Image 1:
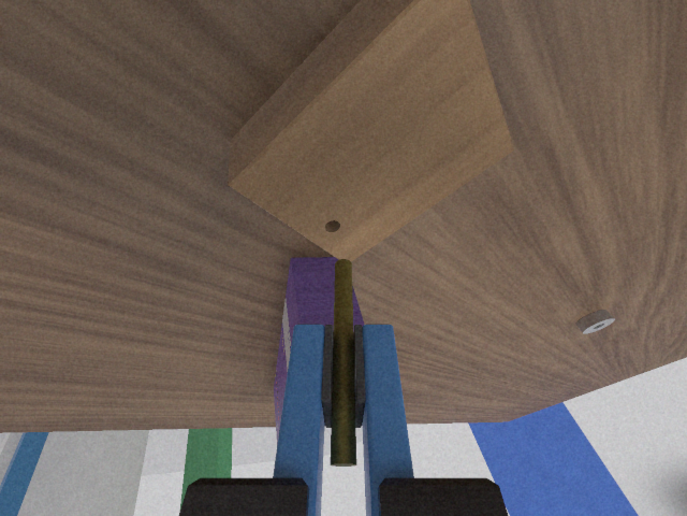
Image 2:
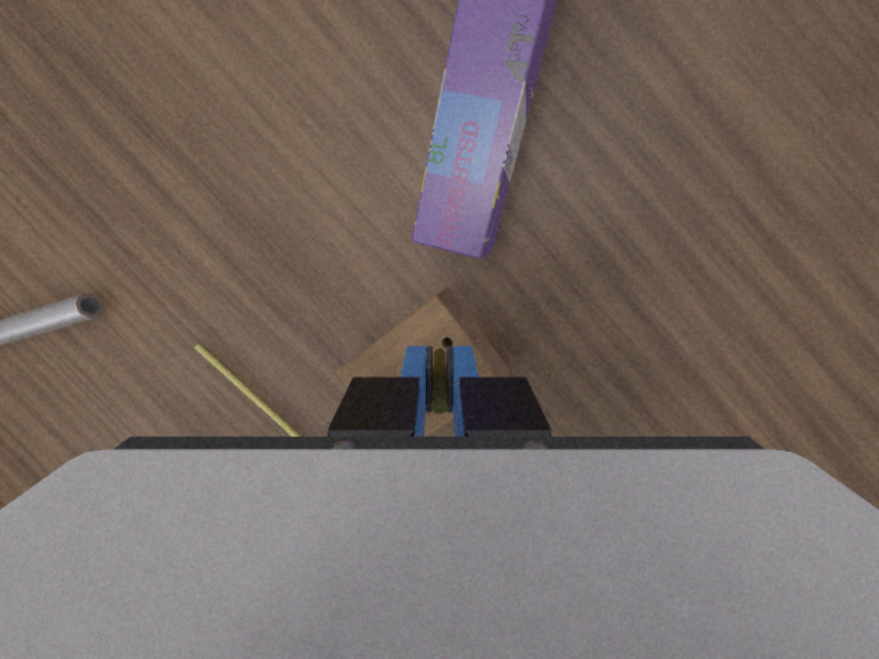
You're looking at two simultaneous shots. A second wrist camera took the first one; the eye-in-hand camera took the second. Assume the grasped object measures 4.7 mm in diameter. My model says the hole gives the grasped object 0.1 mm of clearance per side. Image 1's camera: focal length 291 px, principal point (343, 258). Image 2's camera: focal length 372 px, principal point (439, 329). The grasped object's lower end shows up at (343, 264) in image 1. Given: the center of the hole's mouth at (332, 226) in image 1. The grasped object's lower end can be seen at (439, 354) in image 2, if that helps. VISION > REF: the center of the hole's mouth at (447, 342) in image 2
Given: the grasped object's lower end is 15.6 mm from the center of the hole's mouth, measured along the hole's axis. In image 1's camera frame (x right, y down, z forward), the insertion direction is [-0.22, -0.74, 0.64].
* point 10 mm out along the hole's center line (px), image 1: (339, 249)
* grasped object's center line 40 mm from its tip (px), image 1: (343, 431)
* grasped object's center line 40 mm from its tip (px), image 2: (439, 398)
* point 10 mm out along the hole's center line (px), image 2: (442, 349)
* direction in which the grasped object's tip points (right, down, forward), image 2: [0.00, -0.25, 0.97]
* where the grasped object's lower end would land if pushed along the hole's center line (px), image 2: (447, 342)
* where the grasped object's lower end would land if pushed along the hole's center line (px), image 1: (332, 226)

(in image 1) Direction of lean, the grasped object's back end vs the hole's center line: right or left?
left

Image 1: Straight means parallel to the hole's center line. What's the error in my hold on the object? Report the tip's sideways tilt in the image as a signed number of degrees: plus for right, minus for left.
12.6°
